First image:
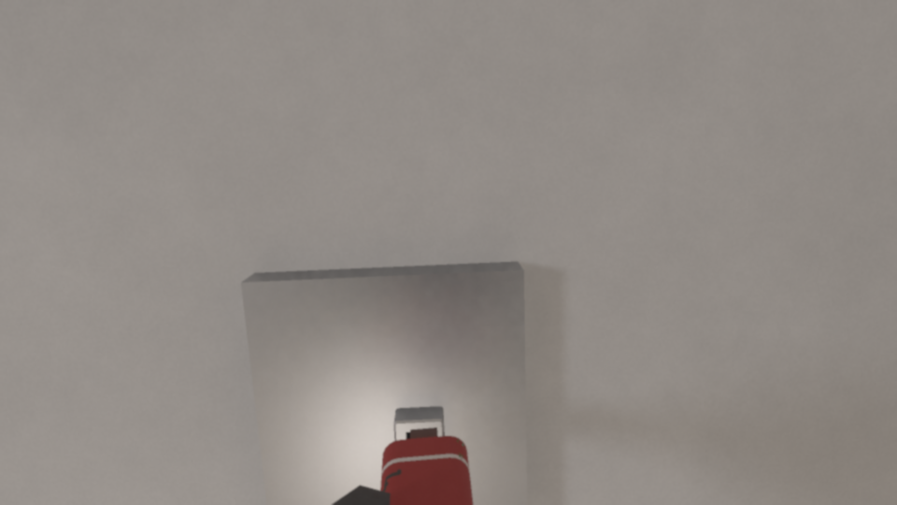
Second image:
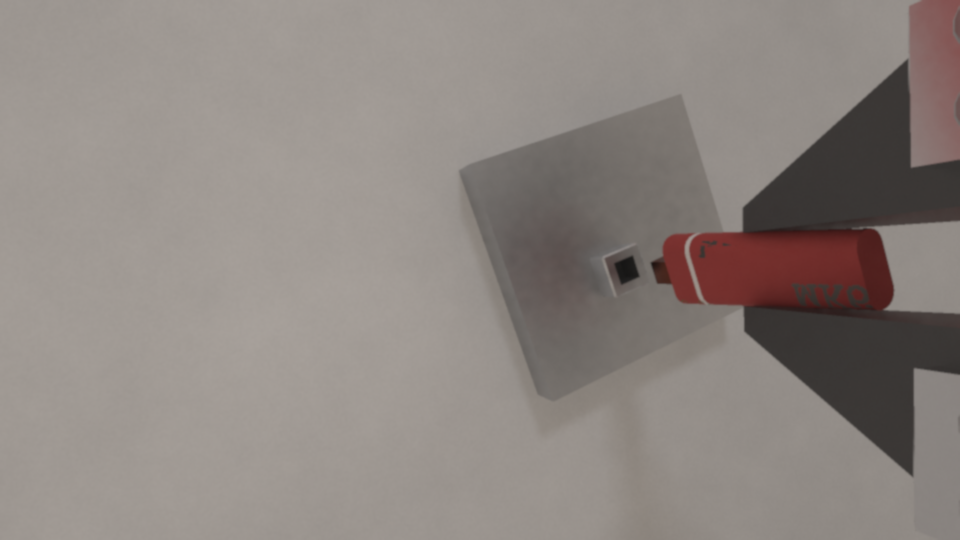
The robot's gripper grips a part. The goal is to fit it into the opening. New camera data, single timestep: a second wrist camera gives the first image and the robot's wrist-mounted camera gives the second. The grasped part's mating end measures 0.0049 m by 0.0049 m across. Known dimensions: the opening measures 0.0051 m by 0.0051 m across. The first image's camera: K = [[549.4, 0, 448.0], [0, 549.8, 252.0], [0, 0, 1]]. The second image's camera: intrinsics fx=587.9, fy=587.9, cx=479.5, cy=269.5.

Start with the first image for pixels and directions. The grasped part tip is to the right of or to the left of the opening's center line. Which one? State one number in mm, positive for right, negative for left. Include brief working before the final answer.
Tip at [424, 440], opening at [419, 443]
Gap along the axis ≈ 6.2 mm
Pushed straight in, it lands at [425, 423]
Its miss has a component of 4.8 px right
Scale that way ≈ 5.18 px/mm
Offset = 4.8 / 5.18 = 0.9 mm
=> 0.9

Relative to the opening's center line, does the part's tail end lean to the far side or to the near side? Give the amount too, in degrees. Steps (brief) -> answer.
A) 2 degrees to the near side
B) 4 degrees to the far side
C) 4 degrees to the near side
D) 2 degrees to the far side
If it were straight, the part would be seen about 30° from end-on
It's seen about 26° from end-on
Its tail end leans 30 - 26 = 4° to the near side, so its tip points to the far side
=> C

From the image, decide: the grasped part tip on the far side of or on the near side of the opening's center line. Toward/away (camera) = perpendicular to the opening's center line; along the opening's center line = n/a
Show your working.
The first image: tip at [424, 440], opening at [419, 443]
The second image: tip at [661, 268], opening at [627, 270]
Let g be the gap along the axis, d the offset away from the first image's camera, and s the offset to the right in the first image
s ≈ 0.9 mm
In the first image it looks -0.6 mm out along the axis: 0.51 g + 0.86 d - 0.01 s = -0.6
In the second image it looks 7.1 mm out along the axis: 0.54 g - 0.81 d + 0.21 s = 7.1
Solving: g = 6.2 mm, d = -4.4 mm
=> near side

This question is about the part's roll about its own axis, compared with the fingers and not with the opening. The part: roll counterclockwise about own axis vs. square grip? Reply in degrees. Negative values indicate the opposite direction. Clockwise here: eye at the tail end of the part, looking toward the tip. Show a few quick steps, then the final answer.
Across its tip, its midline runs from [411, 441] to [438, 439]
Square in the fingers, that would run from [411, 437] to [437, 444]
So it's rolled about 21° counterclockwise
=> 21

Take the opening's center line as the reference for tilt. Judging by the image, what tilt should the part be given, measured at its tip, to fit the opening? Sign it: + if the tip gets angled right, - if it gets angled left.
2°

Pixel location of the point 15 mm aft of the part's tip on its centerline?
[425, 486]

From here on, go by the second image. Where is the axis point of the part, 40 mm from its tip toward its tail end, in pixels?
[844, 269]

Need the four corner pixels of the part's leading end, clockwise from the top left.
[649, 262], [666, 253], [673, 275], [656, 283]

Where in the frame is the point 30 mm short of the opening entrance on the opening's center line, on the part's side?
[725, 268]

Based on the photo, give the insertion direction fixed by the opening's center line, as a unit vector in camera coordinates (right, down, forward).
[-0.32, 0.01, 0.95]

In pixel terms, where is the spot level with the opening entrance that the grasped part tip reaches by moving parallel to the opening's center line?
[644, 269]
